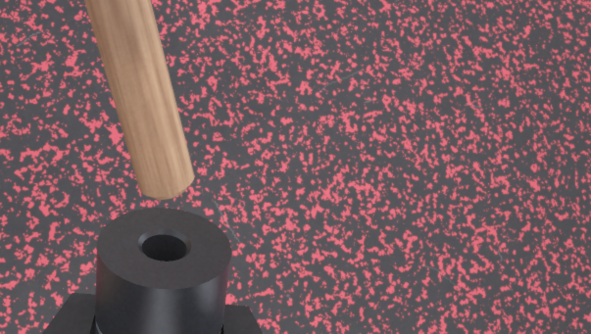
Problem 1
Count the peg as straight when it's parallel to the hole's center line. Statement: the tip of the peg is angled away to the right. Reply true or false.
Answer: true
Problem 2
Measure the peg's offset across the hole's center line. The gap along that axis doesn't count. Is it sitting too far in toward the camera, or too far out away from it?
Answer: Too far in toward the camera
